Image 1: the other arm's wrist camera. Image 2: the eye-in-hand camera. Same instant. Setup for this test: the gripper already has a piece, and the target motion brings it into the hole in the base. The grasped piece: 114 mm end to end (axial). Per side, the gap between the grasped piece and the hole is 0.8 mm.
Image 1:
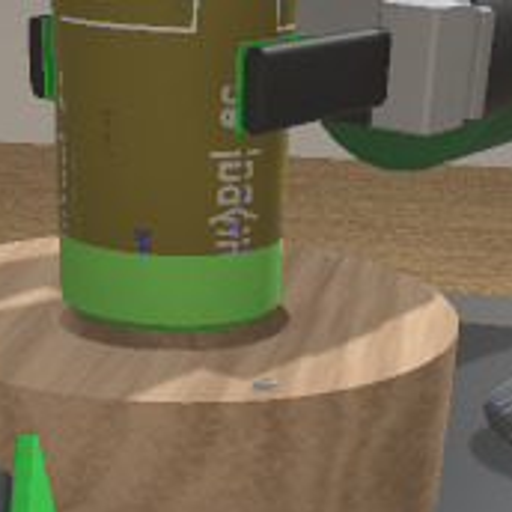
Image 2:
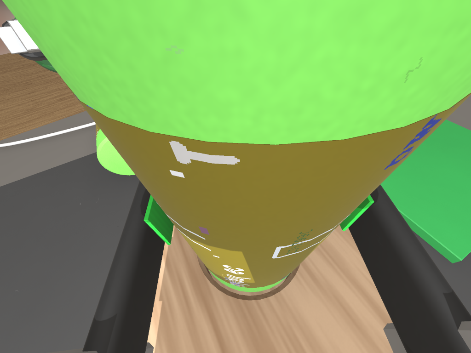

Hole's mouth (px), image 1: (171, 313)
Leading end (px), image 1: (170, 302)
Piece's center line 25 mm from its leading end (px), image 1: (171, 193)
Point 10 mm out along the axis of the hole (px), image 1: (171, 271)
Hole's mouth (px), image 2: (248, 237)
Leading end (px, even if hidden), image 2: (248, 235)
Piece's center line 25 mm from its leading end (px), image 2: (249, 215)
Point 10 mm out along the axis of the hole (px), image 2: (248, 230)
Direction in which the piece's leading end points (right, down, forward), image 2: [0.04, 0.60, 0.80]
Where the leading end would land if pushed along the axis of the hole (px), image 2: (248, 237)
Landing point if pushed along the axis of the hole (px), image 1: (170, 313)
